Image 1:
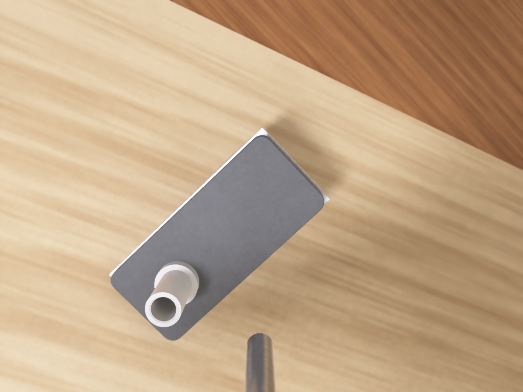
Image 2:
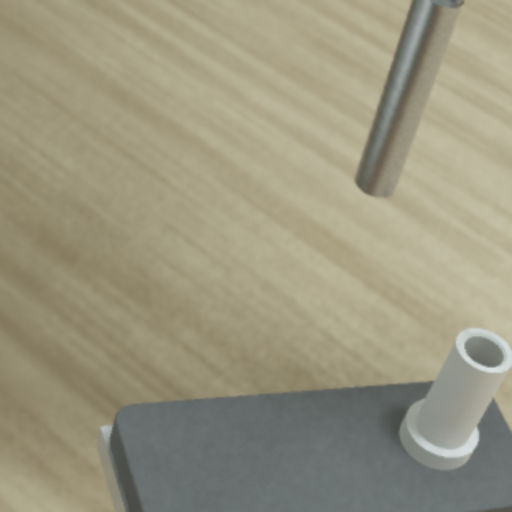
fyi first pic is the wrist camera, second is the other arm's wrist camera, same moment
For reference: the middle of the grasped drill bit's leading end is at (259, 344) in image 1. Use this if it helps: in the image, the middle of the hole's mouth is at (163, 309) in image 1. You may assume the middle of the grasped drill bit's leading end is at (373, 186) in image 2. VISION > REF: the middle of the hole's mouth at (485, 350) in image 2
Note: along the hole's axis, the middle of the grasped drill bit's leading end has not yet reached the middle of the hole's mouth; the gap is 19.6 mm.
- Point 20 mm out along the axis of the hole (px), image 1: (149, 335)
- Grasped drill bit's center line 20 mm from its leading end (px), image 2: (404, 98)
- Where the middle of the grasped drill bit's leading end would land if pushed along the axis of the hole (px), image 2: (342, 264)
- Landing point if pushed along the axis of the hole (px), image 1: (261, 318)

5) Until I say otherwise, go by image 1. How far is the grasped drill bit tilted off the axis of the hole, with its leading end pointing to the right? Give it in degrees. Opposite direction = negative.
-0.9

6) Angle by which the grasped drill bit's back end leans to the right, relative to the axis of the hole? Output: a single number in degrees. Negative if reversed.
+0.9

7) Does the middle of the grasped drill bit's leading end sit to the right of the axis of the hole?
Yes

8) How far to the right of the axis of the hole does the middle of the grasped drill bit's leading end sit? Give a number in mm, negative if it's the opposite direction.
+31.3

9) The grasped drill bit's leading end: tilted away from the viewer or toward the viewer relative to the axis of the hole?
Away

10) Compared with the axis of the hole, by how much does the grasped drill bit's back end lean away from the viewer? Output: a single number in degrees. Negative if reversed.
-3.0

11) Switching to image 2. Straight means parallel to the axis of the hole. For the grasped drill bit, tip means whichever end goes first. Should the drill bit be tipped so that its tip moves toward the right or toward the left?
Its tip should move toward the left.

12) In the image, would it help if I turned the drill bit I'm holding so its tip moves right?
No
